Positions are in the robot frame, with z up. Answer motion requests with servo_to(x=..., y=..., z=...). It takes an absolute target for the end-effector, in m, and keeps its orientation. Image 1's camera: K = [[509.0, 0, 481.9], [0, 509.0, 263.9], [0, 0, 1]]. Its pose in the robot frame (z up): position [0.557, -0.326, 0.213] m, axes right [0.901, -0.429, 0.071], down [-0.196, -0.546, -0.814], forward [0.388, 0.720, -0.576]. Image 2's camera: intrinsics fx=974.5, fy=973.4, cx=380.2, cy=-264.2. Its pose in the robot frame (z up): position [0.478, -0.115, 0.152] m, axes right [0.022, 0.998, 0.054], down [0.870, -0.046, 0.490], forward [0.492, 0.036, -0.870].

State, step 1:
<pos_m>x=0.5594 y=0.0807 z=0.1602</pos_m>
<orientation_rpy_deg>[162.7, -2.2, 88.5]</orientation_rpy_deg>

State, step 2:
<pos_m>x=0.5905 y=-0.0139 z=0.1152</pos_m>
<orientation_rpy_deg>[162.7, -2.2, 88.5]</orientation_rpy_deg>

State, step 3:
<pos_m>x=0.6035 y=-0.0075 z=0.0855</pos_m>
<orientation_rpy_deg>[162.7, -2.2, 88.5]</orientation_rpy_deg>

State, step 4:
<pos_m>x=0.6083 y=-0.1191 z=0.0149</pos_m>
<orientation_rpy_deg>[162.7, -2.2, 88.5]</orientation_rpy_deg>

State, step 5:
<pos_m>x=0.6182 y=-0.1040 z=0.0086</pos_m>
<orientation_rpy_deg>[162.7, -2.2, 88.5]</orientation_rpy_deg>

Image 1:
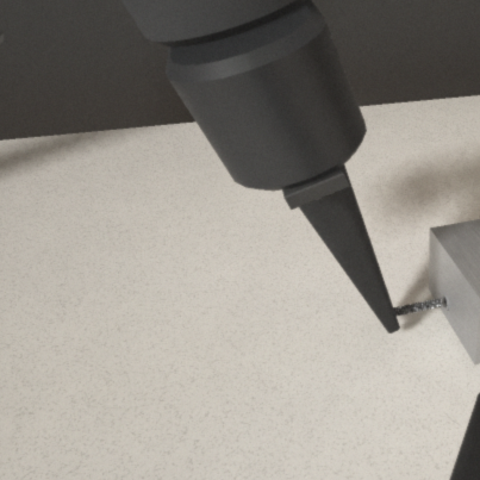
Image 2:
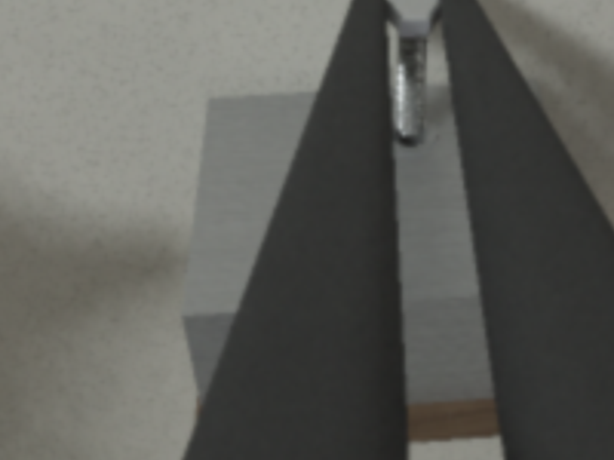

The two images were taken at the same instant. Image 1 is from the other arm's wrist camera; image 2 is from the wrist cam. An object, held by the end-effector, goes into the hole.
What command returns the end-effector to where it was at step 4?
servo_to(x=0.6083, y=-0.1191, z=0.0149)

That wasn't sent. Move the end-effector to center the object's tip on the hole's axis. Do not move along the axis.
servo_to(x=0.6182, y=-0.1040, z=0.0085)

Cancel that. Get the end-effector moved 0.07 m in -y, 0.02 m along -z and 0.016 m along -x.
servo_to(x=0.6022, y=-0.1740, z=-0.0114)
